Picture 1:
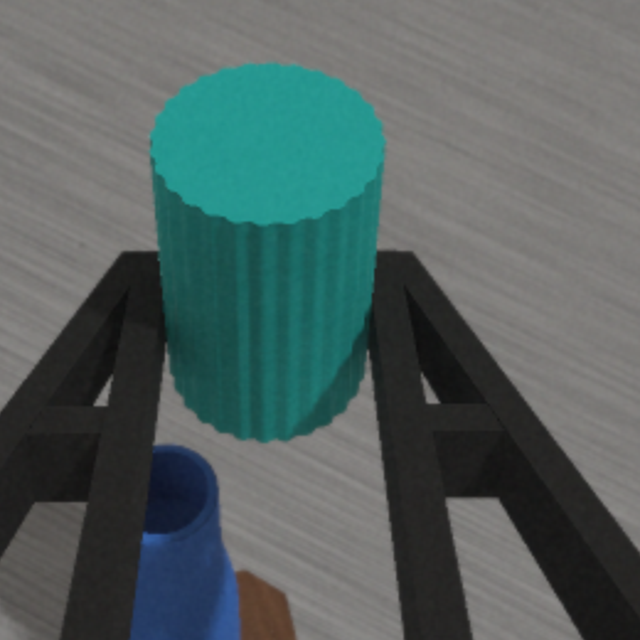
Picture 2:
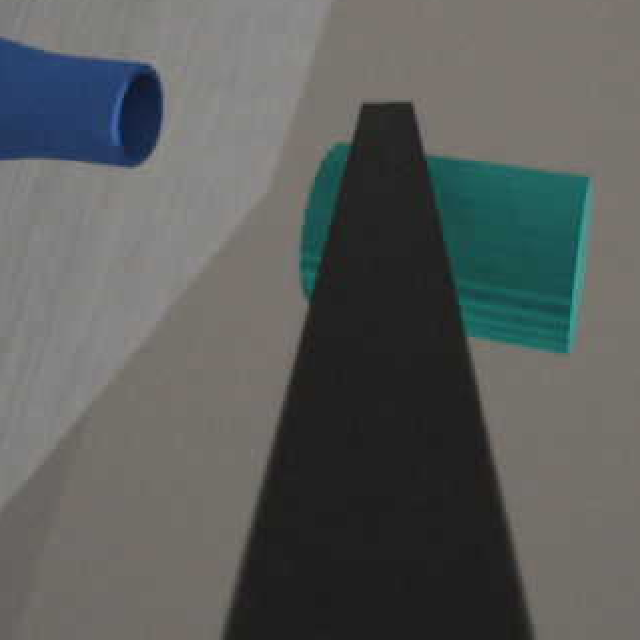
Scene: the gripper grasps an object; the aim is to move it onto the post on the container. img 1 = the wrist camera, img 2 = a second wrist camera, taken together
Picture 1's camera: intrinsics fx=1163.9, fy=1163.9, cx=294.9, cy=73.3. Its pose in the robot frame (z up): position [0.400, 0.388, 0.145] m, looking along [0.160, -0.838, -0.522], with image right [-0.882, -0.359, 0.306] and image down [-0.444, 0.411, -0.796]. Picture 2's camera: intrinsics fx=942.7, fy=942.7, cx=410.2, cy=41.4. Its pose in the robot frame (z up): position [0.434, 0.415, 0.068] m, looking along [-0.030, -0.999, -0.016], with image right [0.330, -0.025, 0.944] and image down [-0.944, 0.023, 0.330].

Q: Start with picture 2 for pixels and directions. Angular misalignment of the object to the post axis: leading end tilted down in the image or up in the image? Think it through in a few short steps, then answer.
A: Leading end at [329, 223]
20 mm back along its center line: [500, 251]
If it were straight, that would be at [501, 245]
The difference has a component of 5.7 px down in the image
At about 9.19 px/mm, that's 5.7 / 9.19 = 0.6 mm
Its back end leans asin(0.6 / 20) = 2° that way, so its leading end points up in the image
So: Up
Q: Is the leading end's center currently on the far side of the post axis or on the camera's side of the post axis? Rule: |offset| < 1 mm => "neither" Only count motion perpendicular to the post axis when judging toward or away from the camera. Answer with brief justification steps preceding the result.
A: Picture 2: leading end at [329, 223], post at [140, 115]
Picture 1: leading end at [267, 355], post at [161, 491]
Let g be the gap along the axis, d the offset away from picture 2's camera, and s the offset downward in picture 2
s ≈ 9.6 mm
In picture 2 it looks 22.6 mm out along the axis: 0.89 g + 0.46 d - 0.02 s = 22.6
In picture 1 it looks 11.4 mm across the axis (right is positive): 0.68 d + 0.74 s = 11.4
Solving: g = 22.3 mm, d = 6.3 mm
So: Far side
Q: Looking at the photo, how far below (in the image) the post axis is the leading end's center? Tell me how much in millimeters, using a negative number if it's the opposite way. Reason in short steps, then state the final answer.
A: Leading end at [329, 223], post at [140, 115]
Gap along the axis ≈ 22.4 mm
Pushed straight on, it lands at [151, 200]
Its miss has a component of 82.7 px down in the image
Scale that way ≈ 8.58 px/mm
Offset = 82.7 / 8.58 = 9.6 mm
So: 9.6
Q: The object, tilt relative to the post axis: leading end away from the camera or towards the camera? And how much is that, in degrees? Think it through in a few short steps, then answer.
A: If it were straight, the object would be seen about 75° from end-on
It's seen about 73° from end-on
Its back end leans 75 - 73 = 2° towards the camera, so its leading end points away from the camera
So: Away, 2°
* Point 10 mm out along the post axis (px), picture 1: [155, 435]
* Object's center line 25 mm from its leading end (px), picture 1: [267, 171]
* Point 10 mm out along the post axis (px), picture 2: [221, 124]
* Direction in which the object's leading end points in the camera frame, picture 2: [-0.96, -0.11, 0.24]
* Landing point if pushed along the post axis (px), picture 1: [269, 489]
